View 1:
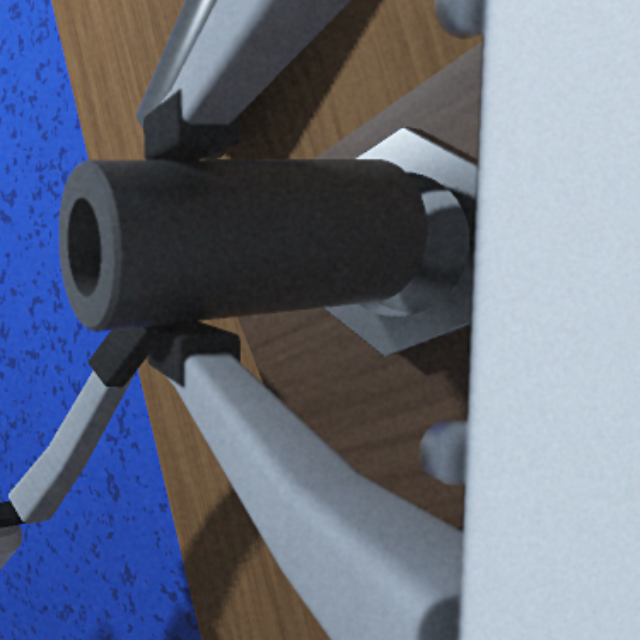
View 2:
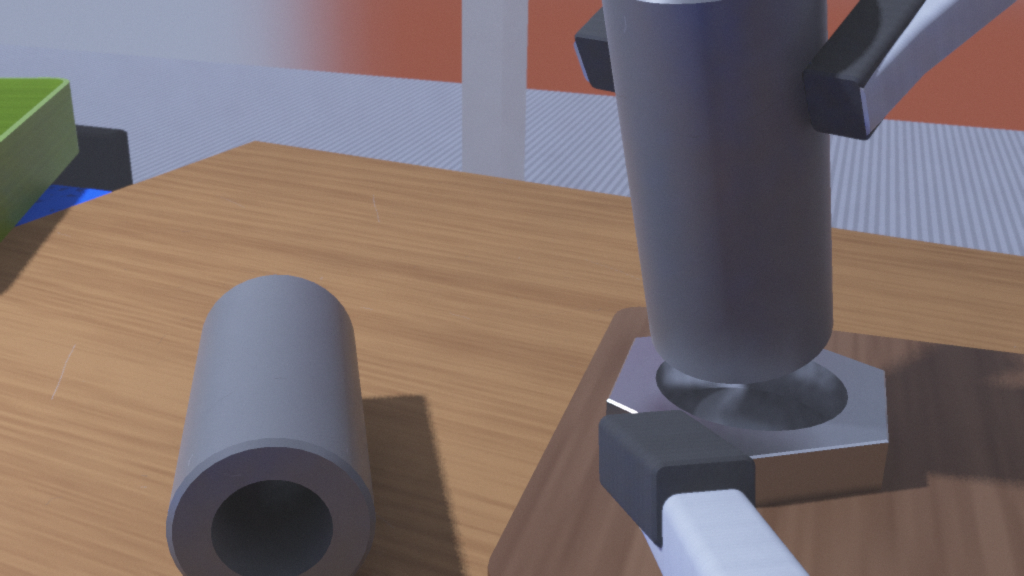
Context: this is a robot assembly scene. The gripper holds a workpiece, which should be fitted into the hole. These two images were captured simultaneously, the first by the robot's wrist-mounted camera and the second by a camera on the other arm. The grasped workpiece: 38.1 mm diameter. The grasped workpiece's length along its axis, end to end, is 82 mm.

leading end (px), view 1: [368, 231]
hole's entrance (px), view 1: [393, 244]
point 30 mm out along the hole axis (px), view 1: [336, 247]
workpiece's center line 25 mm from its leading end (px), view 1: [292, 235]
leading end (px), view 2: [739, 322]
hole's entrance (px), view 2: [750, 384]
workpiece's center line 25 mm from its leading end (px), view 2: [731, 226]
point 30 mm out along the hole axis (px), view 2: [764, 252]
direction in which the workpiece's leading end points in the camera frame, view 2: [0.18, 0.79, 0.59]
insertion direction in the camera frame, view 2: [-0.02, 0.93, 0.37]
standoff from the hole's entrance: 13.3 mm
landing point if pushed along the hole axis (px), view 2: [734, 378]
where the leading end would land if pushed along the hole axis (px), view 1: [392, 231]
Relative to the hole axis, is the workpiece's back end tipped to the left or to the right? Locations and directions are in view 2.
left
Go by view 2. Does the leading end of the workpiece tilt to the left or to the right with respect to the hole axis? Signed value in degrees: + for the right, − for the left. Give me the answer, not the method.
8
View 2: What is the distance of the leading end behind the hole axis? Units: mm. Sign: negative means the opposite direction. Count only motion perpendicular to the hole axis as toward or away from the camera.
1.6
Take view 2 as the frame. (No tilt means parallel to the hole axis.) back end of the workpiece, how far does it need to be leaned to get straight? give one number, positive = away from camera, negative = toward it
+17°
